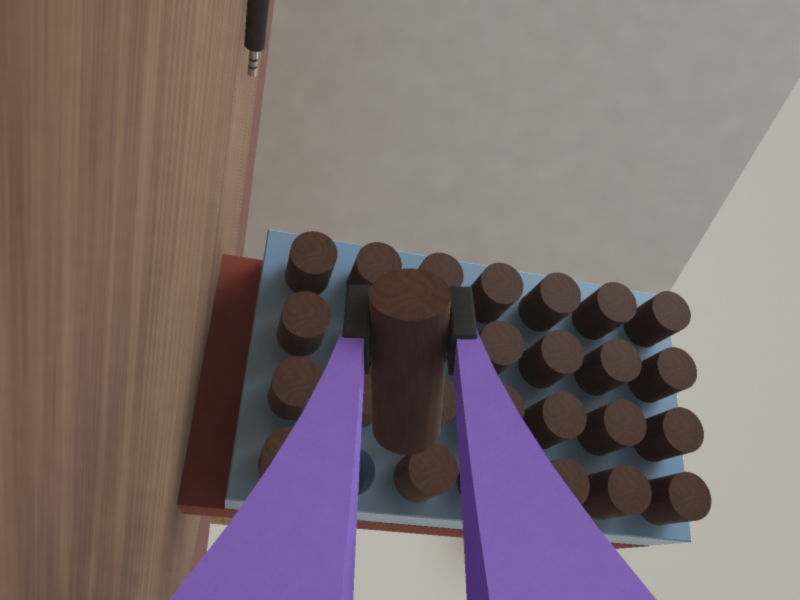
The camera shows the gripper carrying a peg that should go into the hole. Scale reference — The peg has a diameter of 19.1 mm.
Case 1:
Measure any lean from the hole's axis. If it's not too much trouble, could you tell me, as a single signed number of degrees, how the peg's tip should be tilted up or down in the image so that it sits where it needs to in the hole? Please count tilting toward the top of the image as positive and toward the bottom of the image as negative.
+27.6°

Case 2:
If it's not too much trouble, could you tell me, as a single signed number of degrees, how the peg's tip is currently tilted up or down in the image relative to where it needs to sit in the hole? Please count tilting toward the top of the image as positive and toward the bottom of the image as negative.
-27.6°

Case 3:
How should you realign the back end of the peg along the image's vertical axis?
Tilt it down

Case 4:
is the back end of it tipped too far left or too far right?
left
